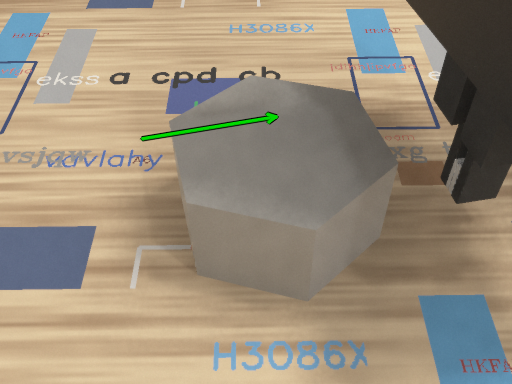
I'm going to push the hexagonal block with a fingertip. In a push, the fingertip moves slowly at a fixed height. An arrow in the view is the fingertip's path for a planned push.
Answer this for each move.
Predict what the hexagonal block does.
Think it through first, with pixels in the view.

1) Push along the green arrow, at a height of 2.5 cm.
Center of mass: [277, 180]
Path: [142, 138] to [276, 116]
Looking along the push, its line passes 3.0 cm left of the center of mass.
Pushing on the left turns it clockwise.
Answer: It slides, and turns clockwise by about 25° (seen from above).
